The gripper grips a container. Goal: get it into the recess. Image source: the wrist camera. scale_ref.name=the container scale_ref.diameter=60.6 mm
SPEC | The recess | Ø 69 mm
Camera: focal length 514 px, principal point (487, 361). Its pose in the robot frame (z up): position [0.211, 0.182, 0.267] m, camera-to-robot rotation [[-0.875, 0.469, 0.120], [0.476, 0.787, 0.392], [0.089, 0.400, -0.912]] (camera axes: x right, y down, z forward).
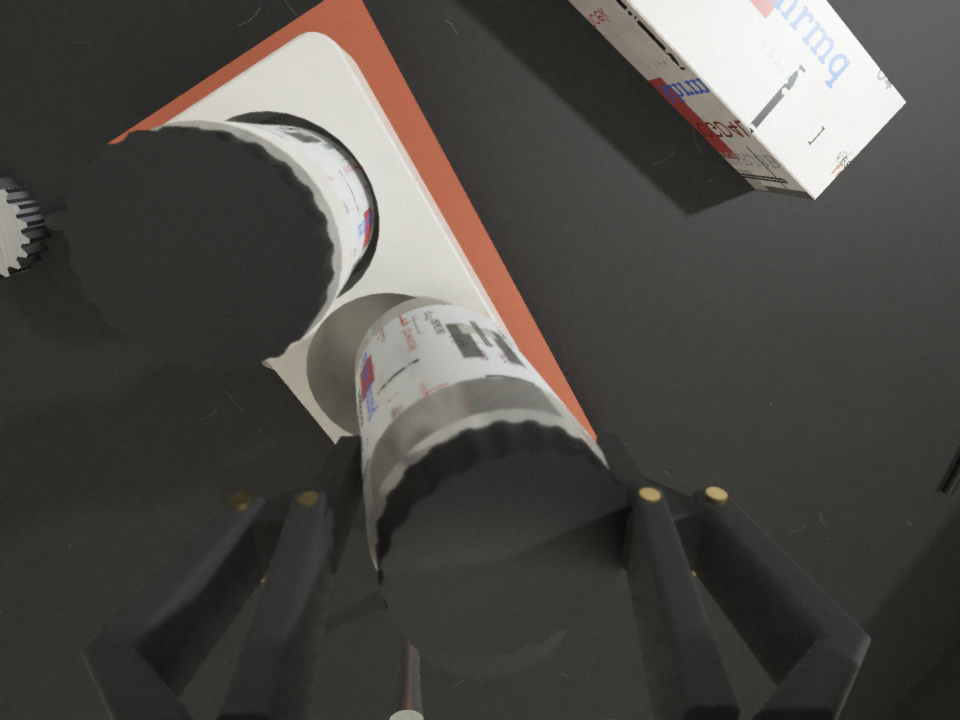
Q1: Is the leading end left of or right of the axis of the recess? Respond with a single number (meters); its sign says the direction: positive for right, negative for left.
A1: 0.016
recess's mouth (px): (392, 373)
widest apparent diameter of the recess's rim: 169 px
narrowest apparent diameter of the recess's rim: 150 px
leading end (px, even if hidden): (433, 367)

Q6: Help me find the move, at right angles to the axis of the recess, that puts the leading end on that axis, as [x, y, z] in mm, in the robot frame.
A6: [18.1, -3.0, 0.0]

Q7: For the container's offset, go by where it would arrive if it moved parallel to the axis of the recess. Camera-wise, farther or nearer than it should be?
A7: Nearer

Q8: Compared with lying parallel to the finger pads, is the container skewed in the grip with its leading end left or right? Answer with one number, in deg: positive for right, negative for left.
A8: -14
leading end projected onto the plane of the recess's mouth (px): (433, 358)
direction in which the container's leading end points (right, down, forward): [-0.26, -0.39, 0.88]

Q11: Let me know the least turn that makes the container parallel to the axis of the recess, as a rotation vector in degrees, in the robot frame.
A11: [5, 9, 0]
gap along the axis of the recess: 0.009 m
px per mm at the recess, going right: 2.5
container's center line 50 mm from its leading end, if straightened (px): (432, 434)

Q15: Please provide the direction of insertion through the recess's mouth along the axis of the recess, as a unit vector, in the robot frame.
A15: [0.00, 0.00, -1.00]

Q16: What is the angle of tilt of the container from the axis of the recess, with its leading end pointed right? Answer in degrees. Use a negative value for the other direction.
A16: -10

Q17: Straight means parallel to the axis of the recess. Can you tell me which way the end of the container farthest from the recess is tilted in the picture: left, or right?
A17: Right
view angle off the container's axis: 26°
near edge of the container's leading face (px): (441, 299)
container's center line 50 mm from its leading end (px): (460, 432)
